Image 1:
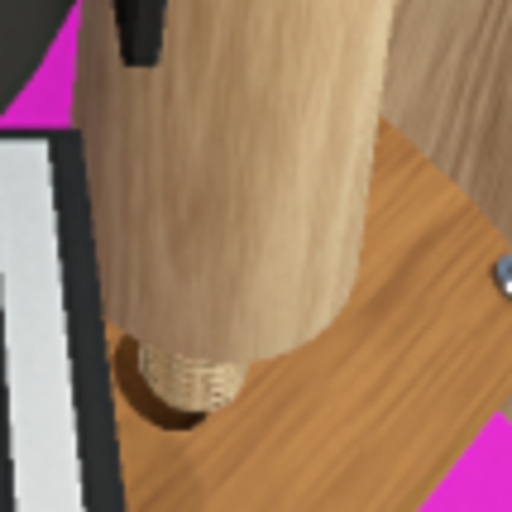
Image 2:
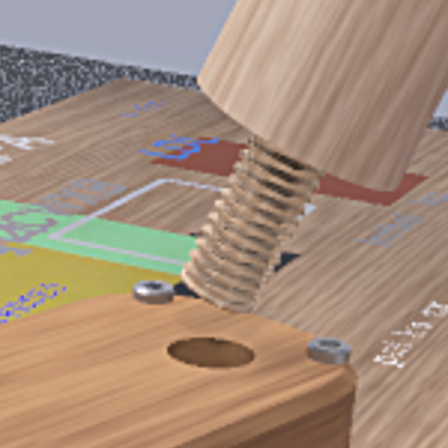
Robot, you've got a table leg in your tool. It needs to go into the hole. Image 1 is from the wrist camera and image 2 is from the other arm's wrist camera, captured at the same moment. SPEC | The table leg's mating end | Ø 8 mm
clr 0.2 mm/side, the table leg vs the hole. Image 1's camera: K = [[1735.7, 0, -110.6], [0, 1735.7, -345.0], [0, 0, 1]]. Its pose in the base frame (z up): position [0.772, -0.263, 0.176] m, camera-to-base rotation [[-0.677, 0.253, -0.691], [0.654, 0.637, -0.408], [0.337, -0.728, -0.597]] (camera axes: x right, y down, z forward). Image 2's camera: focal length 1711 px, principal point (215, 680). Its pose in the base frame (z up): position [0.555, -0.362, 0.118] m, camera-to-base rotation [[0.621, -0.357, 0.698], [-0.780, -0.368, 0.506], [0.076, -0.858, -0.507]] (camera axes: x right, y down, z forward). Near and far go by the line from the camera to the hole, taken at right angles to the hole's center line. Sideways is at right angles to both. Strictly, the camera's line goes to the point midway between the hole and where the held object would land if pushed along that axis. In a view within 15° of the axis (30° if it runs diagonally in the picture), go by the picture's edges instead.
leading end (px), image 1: (192, 365)
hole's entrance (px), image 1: (163, 377)
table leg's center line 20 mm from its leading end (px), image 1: (211, 198)
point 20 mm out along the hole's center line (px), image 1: (285, 241)
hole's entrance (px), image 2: (210, 352)
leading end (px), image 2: (216, 293)
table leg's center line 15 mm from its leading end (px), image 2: (290, 148)
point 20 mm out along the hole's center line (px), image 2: (227, 138)
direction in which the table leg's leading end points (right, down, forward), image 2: [-0.45, 0.77, 0.46]
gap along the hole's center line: 5 mm
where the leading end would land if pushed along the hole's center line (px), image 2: (212, 346)
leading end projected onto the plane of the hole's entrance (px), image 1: (161, 398)

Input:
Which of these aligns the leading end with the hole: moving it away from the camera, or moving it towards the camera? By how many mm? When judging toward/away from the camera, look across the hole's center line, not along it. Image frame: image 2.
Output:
2 mm towards

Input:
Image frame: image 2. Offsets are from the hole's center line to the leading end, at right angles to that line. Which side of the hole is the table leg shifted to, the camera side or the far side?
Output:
The far side, 2 mm.

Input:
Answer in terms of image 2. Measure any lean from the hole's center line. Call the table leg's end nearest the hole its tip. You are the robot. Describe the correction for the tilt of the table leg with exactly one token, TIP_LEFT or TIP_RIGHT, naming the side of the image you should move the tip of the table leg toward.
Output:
TIP_RIGHT

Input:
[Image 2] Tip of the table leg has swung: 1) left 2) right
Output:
1
